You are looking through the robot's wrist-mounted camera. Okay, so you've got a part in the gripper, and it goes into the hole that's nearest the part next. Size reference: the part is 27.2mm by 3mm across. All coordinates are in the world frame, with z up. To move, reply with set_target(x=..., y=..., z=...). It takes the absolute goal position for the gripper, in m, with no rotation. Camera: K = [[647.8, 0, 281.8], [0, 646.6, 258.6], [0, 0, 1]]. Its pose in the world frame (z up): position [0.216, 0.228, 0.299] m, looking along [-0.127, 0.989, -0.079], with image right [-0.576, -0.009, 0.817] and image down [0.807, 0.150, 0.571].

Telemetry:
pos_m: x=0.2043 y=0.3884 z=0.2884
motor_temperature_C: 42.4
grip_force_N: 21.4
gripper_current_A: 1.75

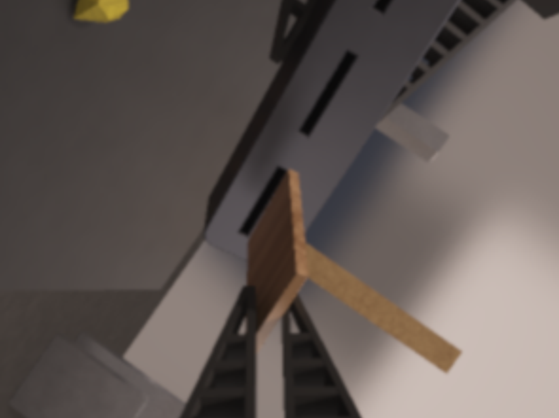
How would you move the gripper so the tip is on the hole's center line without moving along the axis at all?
set_target(x=0.2100, y=0.3929, z=0.2886)
